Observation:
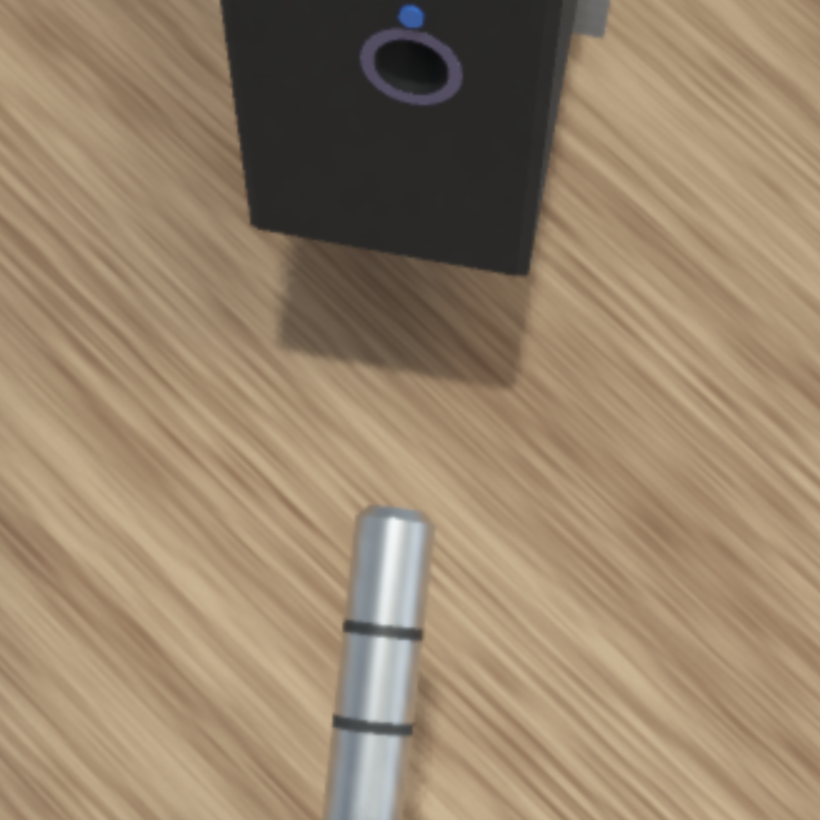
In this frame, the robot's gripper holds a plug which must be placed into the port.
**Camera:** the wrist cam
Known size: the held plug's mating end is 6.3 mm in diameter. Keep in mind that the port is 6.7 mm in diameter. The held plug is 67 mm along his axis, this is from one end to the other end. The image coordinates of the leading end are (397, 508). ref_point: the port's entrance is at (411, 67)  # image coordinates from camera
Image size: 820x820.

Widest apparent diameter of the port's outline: 78 px
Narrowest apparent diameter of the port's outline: 53 px
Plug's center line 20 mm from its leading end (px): (368, 761)
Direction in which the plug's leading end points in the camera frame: [0.12, -0.99, -0.11]
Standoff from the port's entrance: 42.6 mm
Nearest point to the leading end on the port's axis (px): (317, 503)
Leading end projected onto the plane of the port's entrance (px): (484, 69)
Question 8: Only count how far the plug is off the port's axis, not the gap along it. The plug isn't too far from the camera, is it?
No, it isn't.
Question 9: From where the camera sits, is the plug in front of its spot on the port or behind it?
in front
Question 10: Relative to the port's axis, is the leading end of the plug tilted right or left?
Left
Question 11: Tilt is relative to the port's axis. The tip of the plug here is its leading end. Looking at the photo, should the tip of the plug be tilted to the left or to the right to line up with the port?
To the right.
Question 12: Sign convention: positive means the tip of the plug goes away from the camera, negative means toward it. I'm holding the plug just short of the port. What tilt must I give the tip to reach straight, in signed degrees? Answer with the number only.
24
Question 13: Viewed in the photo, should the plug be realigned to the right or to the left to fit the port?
Left
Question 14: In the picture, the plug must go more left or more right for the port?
More left
